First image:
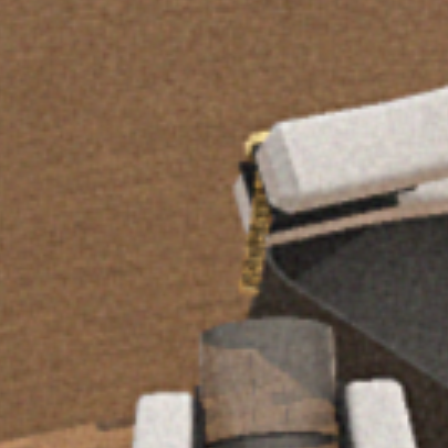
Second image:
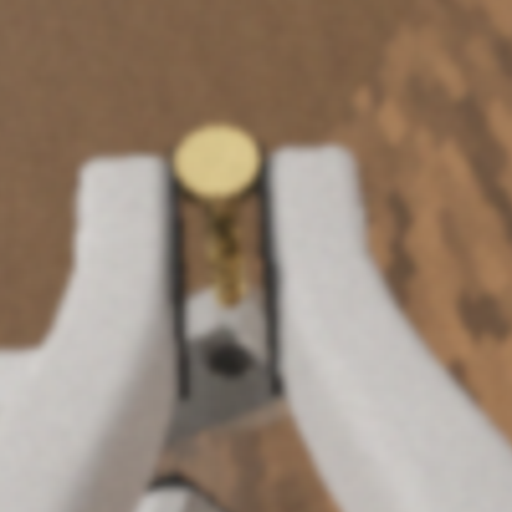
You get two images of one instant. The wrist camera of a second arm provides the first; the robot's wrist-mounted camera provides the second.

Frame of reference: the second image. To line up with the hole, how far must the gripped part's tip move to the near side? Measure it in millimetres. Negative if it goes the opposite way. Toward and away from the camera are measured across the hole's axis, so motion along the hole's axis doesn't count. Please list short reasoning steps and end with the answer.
The second image: tip at [229, 297], hole at [231, 355]
The first image: tip at [248, 292], hole at [265, 334]
Let g be the gap along the axis, d the offset away from the second image's camera, and s the offset to the right in the second image
s ≈ 0.1 mm
In the second image it looks 5.6 mm out along the axis: 0.65 g + 0.76 d = 5.6
In the first image it looks 6.1 mm out along the axis: 0.97 g + 0.06 d - 0.22 s = 6.1
Solving: g = 6.2 mm, d = 2.1 mm
Answer: 2.1

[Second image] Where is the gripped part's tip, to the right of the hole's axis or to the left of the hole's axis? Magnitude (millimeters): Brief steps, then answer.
Tip at [229, 297], hole at [231, 355]
Gap along the axis ≈ 6.2 mm
Pushed straight in, it lands at [231, 339]
Its miss has a component of 1.2 px right
Scale that way ≈ 10.3 px/mm
Offset = 1.2 / 10.3 = 0.1 mm
Answer: right, 0.1 mm

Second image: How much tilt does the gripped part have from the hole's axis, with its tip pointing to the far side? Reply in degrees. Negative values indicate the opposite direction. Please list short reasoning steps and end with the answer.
Tip at [229, 297]
20 mm back along its center line: [218, 181]
If it were straight, that would be at [221, 145]
The difference has a component of 32.0 px to the near side
At about 7.81 px/mm, that's 32.0 / 7.81 = 4.1 mm
Its tail end leans asin(4.1 / 20) = 12° that way, so its tip points to the far side
Answer: 12
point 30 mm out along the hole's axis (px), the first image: [254, 135]
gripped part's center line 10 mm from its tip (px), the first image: [259, 226]
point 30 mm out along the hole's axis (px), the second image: [219, 130]
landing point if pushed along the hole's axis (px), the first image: [250, 334]

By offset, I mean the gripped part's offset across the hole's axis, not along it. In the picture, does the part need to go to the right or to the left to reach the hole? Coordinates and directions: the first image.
It needs to go to the right.
